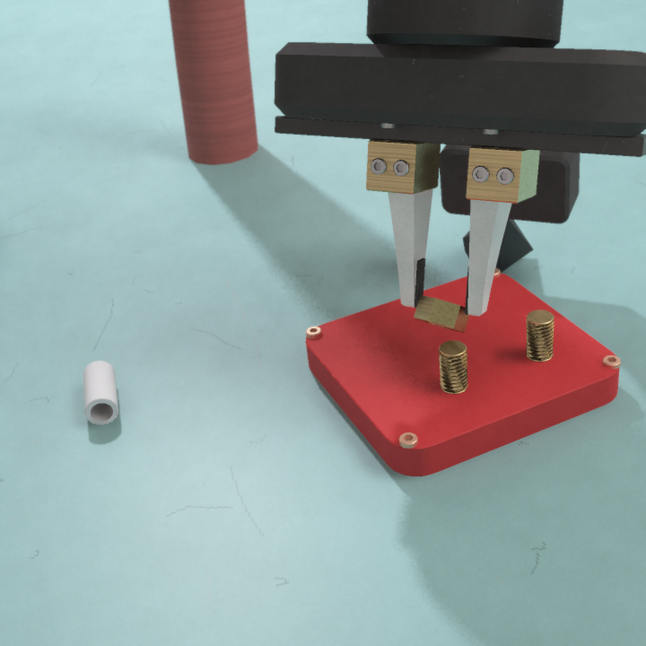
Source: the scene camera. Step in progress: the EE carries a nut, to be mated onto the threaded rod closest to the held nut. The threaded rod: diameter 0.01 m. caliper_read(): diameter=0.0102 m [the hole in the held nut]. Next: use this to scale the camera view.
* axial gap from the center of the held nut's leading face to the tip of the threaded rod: 6.8 mm
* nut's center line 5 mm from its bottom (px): (442, 312)
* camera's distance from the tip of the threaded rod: 34.3 cm
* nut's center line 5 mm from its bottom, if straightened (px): (438, 313)
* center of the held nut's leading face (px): (438, 325)
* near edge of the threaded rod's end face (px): (453, 355)
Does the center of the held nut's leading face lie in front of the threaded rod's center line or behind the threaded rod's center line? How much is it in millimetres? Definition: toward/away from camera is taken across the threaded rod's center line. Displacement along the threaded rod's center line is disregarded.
4.0 mm behind
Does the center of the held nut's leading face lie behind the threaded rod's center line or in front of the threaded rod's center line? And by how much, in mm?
4.0 mm behind
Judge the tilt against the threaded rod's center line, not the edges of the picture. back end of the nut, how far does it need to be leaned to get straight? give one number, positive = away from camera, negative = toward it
-35°
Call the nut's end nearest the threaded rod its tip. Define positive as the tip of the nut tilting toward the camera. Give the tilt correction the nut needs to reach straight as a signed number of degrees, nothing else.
-35
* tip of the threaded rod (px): (452, 347)
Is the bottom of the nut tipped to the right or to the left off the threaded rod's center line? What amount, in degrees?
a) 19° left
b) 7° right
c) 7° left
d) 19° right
a
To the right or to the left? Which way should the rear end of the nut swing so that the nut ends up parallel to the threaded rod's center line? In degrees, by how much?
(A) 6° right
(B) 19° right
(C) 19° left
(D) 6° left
C
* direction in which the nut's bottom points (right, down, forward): [-0.29, 0.96, 0.00]
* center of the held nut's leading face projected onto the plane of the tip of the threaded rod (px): (439, 341)
